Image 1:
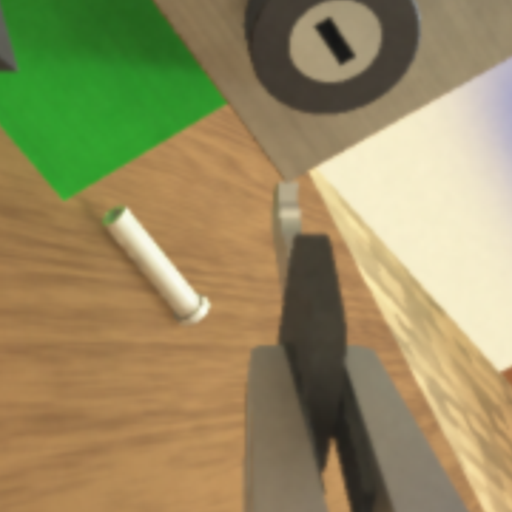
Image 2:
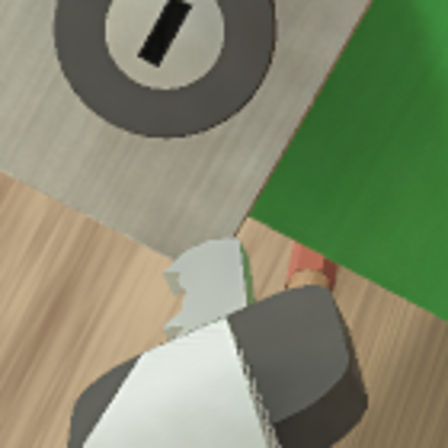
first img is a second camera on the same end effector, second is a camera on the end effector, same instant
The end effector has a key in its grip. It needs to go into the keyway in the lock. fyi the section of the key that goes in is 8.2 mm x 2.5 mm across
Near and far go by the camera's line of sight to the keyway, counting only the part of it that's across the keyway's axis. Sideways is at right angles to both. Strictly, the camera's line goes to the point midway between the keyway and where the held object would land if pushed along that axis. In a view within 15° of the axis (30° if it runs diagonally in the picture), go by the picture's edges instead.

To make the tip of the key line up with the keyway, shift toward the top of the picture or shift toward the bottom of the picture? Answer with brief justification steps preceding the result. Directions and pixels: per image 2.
Tip at (203, 256), keyway at (164, 31)
Gap along the axis ≈ 45.1 mm
Pushed straight in, it lands at (210, 133)
Its miss has a component of 102.8 px toward the bottom of the picture
Scale that way ≈ 8.13 px/mm
Offset = 102.8 / 8.13 = 12.6 mm
=> Up
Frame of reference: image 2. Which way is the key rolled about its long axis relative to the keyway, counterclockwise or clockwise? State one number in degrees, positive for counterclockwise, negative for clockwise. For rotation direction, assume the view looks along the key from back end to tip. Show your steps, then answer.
Across its tip, its midline runs from (191, 261) to (215, 251)
Matched to the keyway, that would run from (197, 267) to (209, 245)
So it's rolled about 36° clockwise
=> -36
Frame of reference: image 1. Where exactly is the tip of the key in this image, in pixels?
(282, 193)
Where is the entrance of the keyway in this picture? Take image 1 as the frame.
(335, 41)
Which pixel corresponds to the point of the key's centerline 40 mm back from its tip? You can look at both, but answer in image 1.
(315, 396)
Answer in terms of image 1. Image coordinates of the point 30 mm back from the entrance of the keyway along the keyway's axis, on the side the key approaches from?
(367, 138)
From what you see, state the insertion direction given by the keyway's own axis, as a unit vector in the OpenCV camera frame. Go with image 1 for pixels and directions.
[0.02, -0.62, 0.79]
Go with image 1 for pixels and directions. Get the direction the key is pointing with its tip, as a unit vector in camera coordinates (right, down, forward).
[0.05, -0.64, 0.77]
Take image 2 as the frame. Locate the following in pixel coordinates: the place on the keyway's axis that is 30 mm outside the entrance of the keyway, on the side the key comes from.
(152, 88)
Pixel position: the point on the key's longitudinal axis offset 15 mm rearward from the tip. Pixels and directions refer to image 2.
(207, 316)
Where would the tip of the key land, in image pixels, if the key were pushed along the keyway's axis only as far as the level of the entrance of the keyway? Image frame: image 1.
(247, 38)
